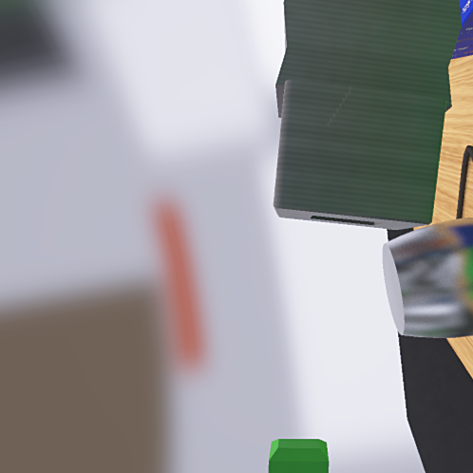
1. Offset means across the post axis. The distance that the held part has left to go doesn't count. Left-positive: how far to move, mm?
5.2 mm
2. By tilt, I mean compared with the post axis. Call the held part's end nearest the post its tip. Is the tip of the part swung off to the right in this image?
No.
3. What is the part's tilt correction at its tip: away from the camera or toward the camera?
The tip needs 2.9° away from the camera.
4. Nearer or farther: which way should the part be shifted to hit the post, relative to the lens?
Farther
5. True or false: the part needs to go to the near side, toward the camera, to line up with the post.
False
